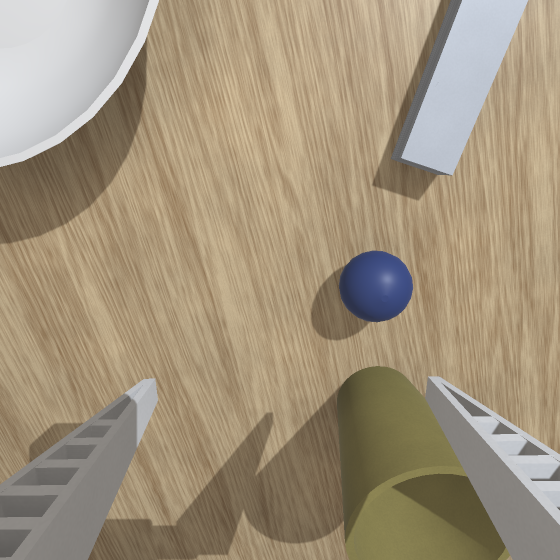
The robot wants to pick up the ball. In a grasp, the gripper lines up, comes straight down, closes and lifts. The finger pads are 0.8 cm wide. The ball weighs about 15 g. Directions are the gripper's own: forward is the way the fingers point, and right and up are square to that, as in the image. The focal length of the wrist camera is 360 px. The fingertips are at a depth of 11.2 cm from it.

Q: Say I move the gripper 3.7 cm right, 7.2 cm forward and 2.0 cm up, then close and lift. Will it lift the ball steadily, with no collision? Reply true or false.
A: false

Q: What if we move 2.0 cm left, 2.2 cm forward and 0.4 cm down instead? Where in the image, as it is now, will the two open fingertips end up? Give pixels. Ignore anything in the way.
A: [123, 365] and [349, 363]
